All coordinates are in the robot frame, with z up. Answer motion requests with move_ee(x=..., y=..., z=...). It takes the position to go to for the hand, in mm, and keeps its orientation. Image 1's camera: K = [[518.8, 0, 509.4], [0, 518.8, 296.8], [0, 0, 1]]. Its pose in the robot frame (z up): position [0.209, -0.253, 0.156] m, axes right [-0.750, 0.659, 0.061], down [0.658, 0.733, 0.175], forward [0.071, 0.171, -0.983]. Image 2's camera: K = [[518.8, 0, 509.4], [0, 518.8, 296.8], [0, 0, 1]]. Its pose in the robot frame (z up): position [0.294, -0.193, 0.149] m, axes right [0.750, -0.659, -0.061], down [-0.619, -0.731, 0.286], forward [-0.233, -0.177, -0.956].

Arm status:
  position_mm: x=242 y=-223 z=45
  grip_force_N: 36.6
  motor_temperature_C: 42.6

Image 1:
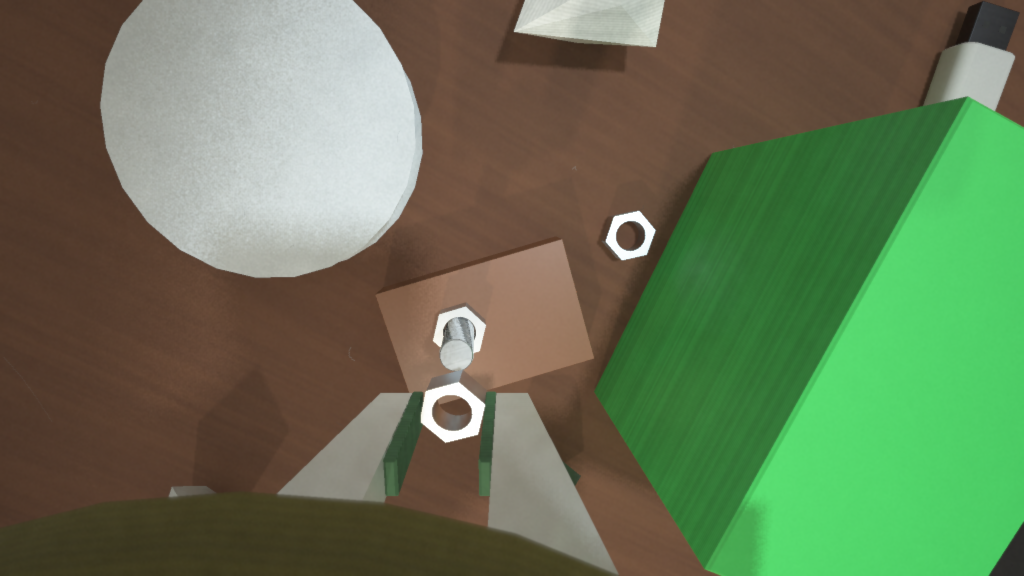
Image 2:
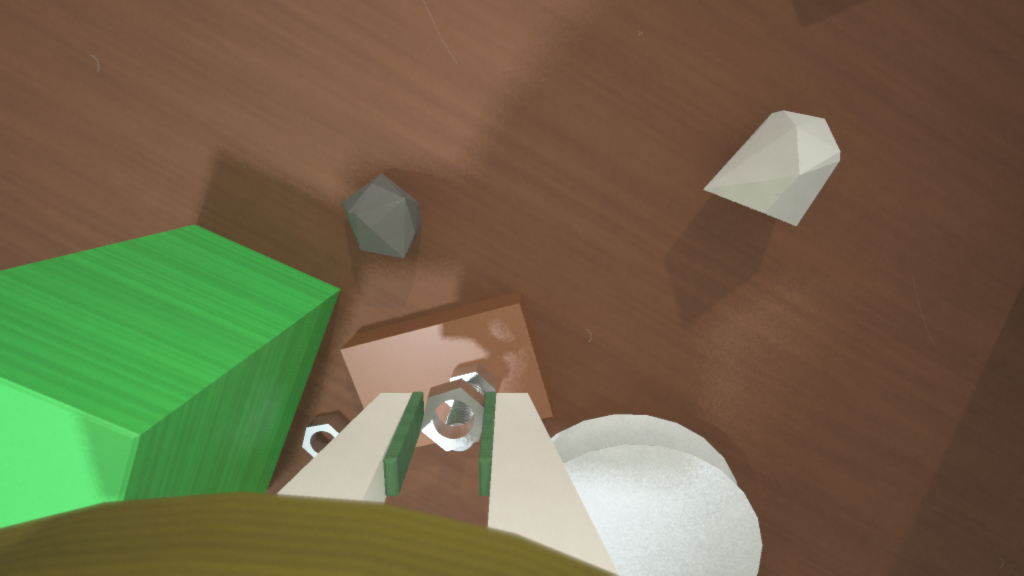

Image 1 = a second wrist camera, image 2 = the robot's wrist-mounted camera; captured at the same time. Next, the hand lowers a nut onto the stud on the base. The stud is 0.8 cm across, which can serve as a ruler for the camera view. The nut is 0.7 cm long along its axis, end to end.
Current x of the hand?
242 mm
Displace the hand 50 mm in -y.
move_ee(x=242, y=-273, z=45)
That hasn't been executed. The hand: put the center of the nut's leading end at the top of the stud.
move_ee(x=236, y=-230, z=43)
